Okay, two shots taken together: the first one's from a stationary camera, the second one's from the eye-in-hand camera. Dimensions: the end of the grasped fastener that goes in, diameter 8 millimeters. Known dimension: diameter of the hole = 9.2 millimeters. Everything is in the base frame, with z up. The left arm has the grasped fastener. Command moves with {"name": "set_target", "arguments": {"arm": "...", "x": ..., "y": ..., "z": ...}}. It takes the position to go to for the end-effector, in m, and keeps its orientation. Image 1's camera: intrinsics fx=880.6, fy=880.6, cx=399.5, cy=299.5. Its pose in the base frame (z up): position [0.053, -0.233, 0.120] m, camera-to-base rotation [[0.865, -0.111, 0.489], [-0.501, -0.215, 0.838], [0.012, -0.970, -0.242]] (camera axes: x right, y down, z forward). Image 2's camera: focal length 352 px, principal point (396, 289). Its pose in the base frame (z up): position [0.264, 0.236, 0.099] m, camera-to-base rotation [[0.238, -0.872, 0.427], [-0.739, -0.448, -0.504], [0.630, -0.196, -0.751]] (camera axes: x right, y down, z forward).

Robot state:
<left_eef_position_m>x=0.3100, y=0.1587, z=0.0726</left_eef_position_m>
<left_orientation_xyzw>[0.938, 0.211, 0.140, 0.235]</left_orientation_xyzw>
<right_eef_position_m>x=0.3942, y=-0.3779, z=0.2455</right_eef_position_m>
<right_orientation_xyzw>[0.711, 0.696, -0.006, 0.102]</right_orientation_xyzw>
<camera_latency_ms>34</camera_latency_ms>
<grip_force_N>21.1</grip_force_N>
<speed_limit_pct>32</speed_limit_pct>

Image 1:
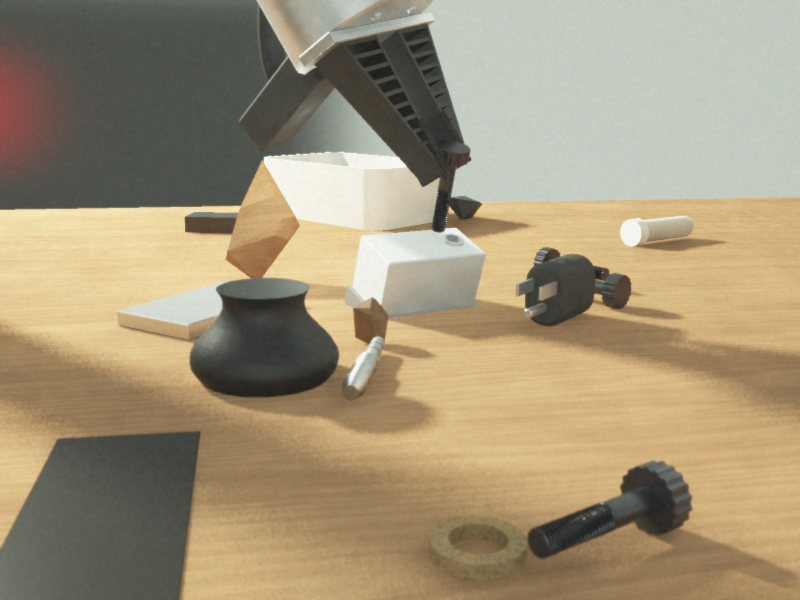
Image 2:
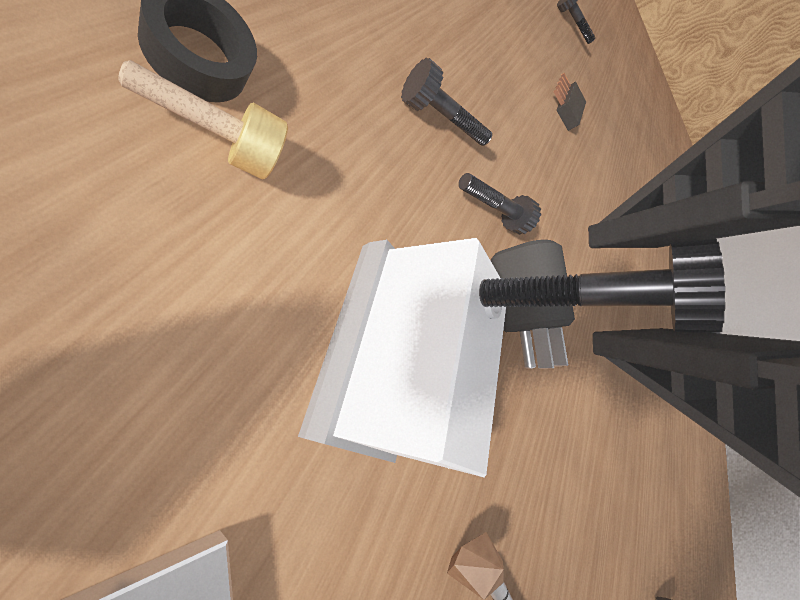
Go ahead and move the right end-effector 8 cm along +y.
{"name": "set_target", "arguments": {"arm": "right", "x": 0.3942, "y": -0.2979, "z": 0.2455}}
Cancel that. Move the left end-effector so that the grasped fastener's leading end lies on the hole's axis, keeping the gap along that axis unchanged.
{"name": "set_target", "arguments": {"arm": "left", "x": 0.3138, "y": 0.1488, "z": 0.0693}}
